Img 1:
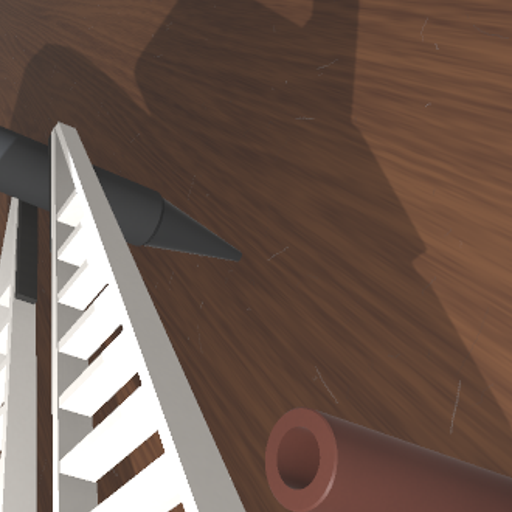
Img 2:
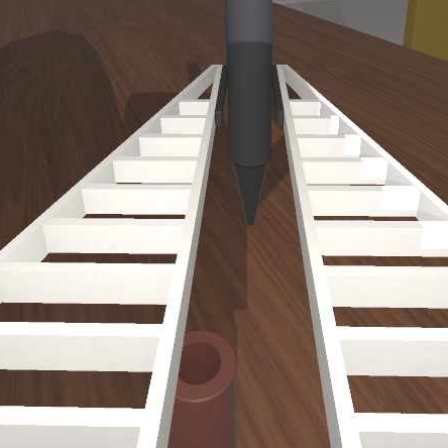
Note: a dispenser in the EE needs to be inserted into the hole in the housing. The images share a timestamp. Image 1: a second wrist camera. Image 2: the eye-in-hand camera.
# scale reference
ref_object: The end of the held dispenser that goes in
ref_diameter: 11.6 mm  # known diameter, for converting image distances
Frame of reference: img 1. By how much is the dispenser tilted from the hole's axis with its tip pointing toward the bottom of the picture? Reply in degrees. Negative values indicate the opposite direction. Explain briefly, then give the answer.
Tip at x=238, y=256
50 mm back along its center line: x=40, y=175
If it were straight, that would be at x=41, y=178
The difference has a component of 3.5 px toward the top of the picture
At about 4.69 px/mm, that's 3.5 / 4.69 = 0.7 mm
Its back end leans asin(0.7 / 50) = 1° that way, so its tip points toward the bottom of the picture
Final answer: 1
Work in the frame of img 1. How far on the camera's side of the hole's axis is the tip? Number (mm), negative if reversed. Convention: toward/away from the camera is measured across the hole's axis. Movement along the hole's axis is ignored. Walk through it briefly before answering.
Img 1: tip at x=238, y=256, hole at x=297, y=457
Img 2: tip at x=250, y=223, hole at x=197, y=362
Let g be the gap along the axis, d the offset away from img 1's camera, and s the offset downward in img 1
s ≈ -35.7 mm
In img 1 it looks 19.0 mm out along the axis: 0.76 g + 0.64 d + 0.09 s = 19.0
In img 2 it looks 19.2 mm across the axis (right is positive): -0.59 d - 0.81 s = 19.2
Solving: g = 15.4 mm, d = 16.5 mm
Final answer: -16.5
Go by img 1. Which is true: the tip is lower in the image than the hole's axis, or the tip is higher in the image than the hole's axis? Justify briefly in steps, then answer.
Tip at x=238, y=256, hole at x=297, y=457
Gap along the axis ≈ 15.6 mm
Pushed straight in, it lands at x=295, y=278
Its miss has a component of 166.6 px toward the top of the picture
Scale that way ≈ 4.66 px/mm
Offset = 166.6 / 4.66 = 35.8 mm
Final answer: Higher
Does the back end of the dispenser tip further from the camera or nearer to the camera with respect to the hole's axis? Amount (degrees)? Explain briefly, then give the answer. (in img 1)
If it were straight, the dispenser would be seen about 57° from end-on
It's seen about 59° from end-on
Its back end leans 59 - 57 = 2° further from the camera, so its tip points nearer to the camera
Final answer: 2° further
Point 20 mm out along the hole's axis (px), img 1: x=214, y=430
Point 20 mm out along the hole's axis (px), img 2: x=194, y=303
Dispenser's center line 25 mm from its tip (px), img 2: x=250, y=153
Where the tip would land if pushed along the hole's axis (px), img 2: x=250, y=262
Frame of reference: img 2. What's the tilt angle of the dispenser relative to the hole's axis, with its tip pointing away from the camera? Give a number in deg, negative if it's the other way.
-2
